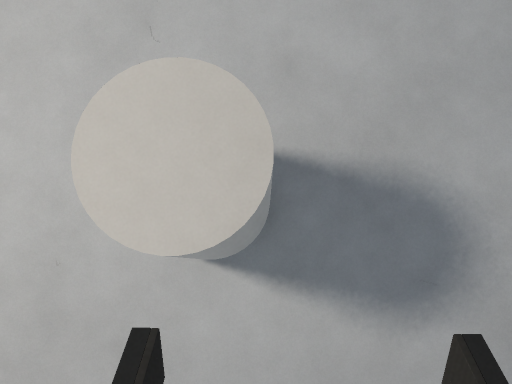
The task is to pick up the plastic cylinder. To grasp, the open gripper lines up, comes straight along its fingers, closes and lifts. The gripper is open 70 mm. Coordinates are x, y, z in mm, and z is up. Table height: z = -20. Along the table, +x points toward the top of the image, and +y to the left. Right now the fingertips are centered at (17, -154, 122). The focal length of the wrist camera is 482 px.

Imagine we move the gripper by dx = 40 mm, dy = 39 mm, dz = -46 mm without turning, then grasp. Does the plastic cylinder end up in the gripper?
Yes

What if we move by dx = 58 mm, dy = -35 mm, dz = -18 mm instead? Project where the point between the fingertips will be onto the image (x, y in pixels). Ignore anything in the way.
(412, 145)

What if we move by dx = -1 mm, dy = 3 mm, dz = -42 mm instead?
(285, 335)

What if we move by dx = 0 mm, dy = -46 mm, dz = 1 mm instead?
(494, 356)
